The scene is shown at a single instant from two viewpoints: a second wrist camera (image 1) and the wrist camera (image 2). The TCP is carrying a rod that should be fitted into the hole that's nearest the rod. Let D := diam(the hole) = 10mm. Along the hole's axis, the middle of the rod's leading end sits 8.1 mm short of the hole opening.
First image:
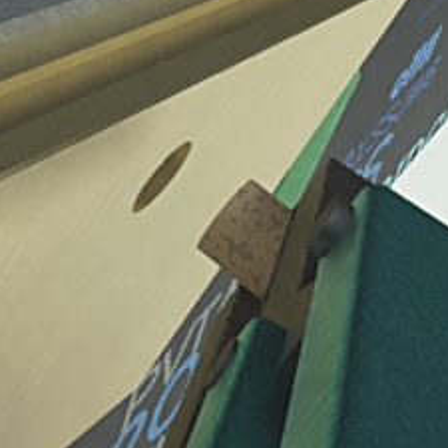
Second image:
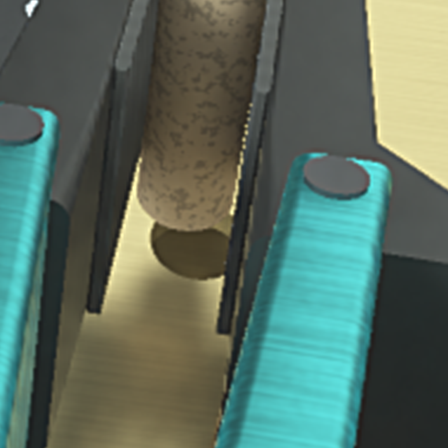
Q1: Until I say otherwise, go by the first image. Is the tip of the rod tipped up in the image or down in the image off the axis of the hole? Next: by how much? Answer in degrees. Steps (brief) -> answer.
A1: Tip at (224, 213)
10 mm back along its center line: (297, 271)
If it were straight, that would be at (296, 272)
The difference has a component of 1.1 px up in the image
At about 9.36 px/mm, that's 1.1 / 9.36 = 0.1 mm
Its back end leans asin(0.1 / 10) = 1° that way, so its tip points down in the image
=> 1° down
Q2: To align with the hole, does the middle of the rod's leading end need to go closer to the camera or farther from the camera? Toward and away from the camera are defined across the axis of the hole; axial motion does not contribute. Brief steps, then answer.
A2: The first image: tip at (224, 213), hole at (162, 177)
The second image: tip at (185, 193), hole at (199, 240)
Let g be the gap along the axis, d the offset away from the first image's camera, and s the offset downward in the first image
s ≈ -1.2 mm
In the first image it looks 7.6 mm out along the axis: 0.98 g + 0.2 d = 7.6
In the second image it looks 4.3 mm out along the axis: 0.63 g + 0.68 d - 0.37 s = 4.3
Solving: g = 8.1 mm, d = -1.9 mm
=> farther
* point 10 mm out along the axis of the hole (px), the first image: (233, 235)
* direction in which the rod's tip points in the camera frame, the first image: [-0.78, -0.62, 0.02]
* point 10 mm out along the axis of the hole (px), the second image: (208, 175)
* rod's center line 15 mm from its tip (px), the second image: (201, 82)
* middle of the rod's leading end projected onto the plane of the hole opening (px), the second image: (178, 246)
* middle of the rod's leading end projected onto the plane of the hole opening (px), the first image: (166, 166)
